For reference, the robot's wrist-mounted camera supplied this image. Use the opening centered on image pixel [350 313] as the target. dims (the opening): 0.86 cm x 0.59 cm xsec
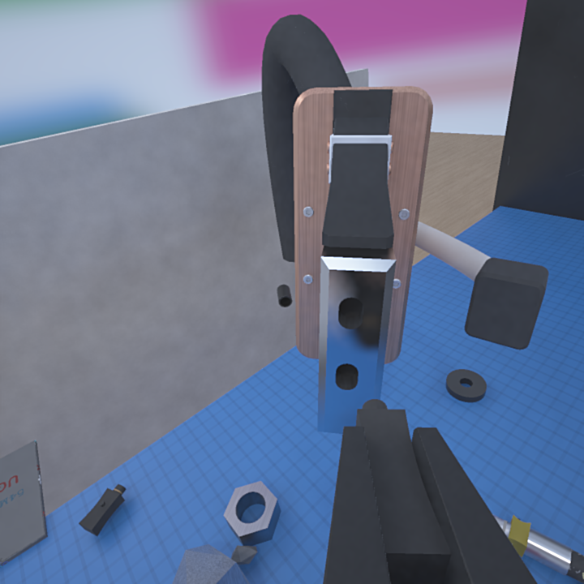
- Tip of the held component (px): [373, 412]
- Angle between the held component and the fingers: 0°
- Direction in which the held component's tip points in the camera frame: [0.02, -0.44, 0.90]
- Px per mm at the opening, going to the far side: 3.7
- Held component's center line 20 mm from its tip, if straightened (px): [378, 497]
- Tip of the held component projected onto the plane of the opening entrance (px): [371, 371]

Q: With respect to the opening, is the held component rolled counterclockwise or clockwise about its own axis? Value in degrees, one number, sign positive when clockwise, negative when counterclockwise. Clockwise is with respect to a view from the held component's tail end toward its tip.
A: 0

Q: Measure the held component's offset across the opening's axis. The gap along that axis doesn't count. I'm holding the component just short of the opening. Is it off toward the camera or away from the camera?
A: It's off away from the camera.

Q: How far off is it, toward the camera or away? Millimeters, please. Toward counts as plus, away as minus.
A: -16.7 mm

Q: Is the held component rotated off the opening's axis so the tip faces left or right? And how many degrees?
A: Left, 7°

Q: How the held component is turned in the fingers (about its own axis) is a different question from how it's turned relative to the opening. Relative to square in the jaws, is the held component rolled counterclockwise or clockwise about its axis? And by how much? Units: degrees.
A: 0°

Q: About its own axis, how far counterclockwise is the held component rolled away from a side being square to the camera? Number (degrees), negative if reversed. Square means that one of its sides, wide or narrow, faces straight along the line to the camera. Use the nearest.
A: -14

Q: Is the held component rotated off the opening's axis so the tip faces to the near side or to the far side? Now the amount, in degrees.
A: Near side, 1°
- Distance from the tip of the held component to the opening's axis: 17.3 mm
